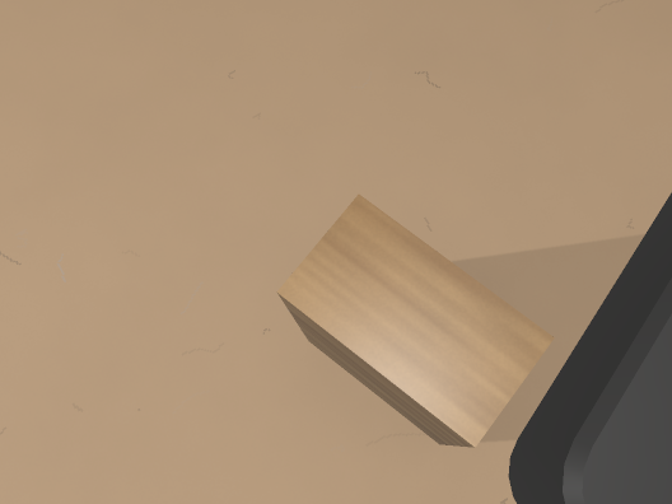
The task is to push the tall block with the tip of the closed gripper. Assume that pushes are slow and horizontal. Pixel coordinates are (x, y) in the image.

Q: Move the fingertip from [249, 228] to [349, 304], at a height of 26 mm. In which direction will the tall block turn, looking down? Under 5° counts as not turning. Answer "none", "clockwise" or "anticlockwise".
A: none
